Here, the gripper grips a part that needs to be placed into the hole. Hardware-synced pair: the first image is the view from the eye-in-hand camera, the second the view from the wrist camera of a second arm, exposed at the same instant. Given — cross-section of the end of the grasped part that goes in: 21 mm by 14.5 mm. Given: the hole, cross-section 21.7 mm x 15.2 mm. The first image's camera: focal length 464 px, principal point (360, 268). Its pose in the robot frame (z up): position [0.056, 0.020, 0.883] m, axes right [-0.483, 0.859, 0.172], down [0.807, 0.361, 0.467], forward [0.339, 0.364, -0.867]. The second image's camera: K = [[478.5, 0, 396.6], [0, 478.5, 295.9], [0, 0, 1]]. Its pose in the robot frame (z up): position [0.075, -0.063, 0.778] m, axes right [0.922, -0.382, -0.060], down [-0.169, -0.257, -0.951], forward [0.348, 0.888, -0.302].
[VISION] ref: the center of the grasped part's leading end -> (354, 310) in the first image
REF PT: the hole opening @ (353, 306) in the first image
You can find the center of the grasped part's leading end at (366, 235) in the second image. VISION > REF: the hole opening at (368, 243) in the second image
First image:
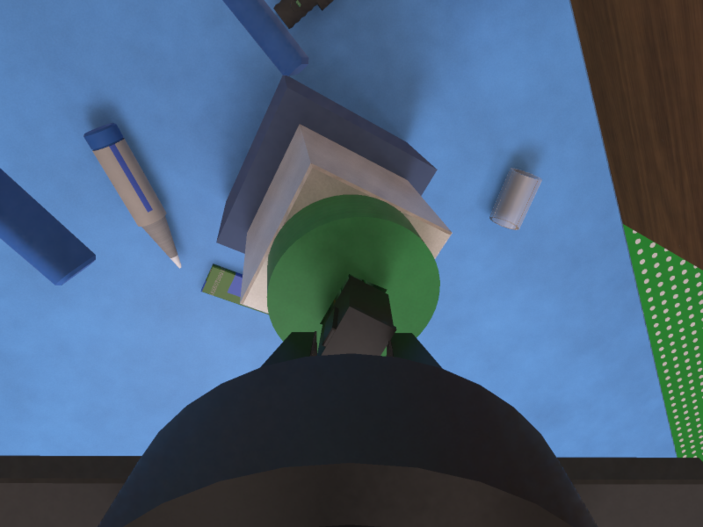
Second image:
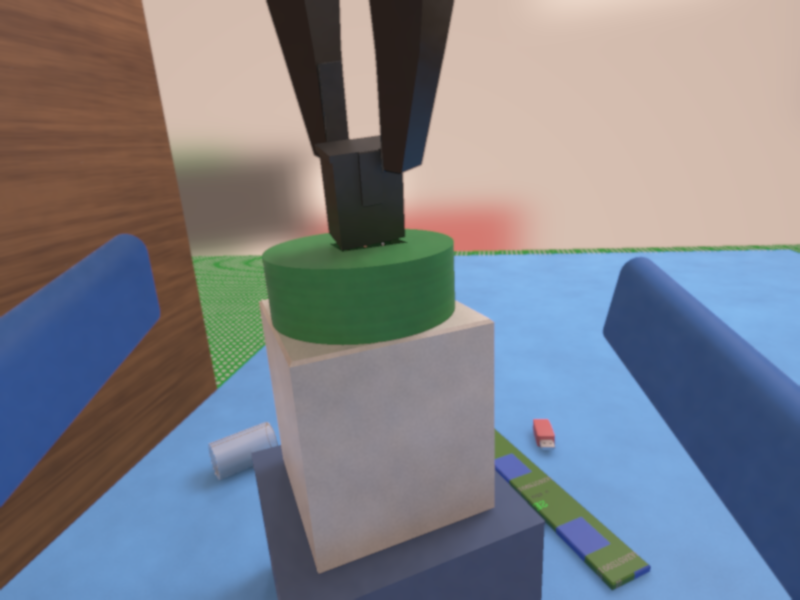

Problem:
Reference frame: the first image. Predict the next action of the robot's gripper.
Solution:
Tilt the part's tail end 7° right and 12° away from the camera, pivoting on its leading end. Then guide it straight in.
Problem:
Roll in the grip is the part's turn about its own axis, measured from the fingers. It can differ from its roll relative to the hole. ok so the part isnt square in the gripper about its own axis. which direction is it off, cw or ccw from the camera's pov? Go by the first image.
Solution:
cw
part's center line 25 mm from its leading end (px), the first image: (354, 343)
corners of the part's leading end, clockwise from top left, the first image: (350, 275), (388, 294), (359, 343), (322, 325)
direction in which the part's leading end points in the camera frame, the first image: [0.00, -0.31, 0.95]
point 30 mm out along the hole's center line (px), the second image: (360, 146)
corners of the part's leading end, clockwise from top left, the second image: (328, 233), (388, 221), (405, 237), (342, 251)
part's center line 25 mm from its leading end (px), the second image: (360, 157)
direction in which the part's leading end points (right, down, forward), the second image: [0.04, 0.85, 0.52]
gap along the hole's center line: 2.5 mm
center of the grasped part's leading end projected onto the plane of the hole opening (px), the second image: (367, 243)
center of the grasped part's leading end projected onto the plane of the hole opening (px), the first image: (353, 306)
